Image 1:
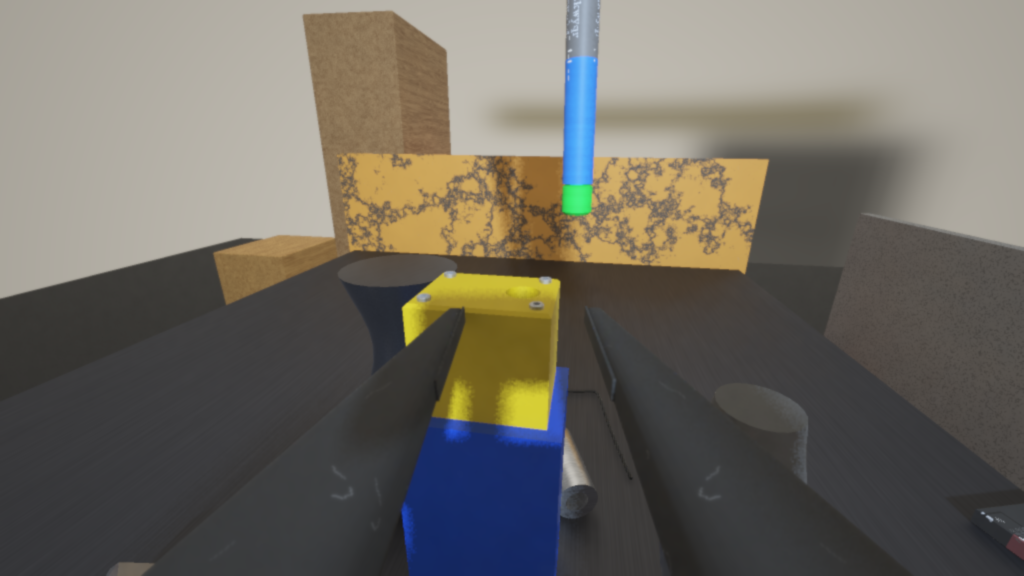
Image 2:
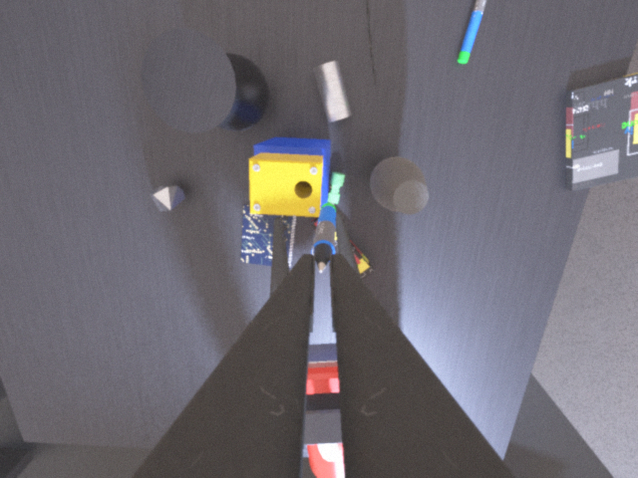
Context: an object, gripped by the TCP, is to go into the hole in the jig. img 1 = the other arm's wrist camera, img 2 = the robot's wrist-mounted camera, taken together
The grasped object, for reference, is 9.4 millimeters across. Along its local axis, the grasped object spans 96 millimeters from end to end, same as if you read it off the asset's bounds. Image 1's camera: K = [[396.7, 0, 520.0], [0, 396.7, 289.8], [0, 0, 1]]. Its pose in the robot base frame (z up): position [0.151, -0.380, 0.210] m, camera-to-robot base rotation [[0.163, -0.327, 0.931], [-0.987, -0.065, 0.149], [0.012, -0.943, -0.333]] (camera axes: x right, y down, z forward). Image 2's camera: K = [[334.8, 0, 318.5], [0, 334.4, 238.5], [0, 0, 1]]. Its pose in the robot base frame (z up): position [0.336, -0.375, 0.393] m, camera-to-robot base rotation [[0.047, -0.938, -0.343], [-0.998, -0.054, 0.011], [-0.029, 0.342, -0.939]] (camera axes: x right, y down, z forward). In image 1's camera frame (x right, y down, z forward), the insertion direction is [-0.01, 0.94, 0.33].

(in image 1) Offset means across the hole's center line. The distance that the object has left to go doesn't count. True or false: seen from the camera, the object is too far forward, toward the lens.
True

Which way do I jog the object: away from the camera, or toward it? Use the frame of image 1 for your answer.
away

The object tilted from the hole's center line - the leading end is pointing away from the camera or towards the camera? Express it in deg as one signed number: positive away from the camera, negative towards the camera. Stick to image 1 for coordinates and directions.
-2.1

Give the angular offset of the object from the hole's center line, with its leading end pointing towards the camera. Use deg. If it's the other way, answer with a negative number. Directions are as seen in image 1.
2.1

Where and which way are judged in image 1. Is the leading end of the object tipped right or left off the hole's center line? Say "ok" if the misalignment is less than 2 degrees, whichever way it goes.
ok

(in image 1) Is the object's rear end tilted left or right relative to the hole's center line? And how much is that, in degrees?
1.3 degrees left
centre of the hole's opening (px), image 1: (523,292)
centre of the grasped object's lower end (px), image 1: (576,214)
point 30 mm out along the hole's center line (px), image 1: (524,210)
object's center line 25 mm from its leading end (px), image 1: (579,131)
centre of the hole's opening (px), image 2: (303,189)
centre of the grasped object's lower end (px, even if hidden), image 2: (328,209)
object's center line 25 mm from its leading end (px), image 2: (327,219)
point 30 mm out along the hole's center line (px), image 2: (299,199)
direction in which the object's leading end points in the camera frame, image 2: [0.05, -0.31, 0.95]
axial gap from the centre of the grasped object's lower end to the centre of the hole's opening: 30.0 mm
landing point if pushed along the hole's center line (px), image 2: (328,198)
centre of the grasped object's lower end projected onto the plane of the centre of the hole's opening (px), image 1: (571,300)
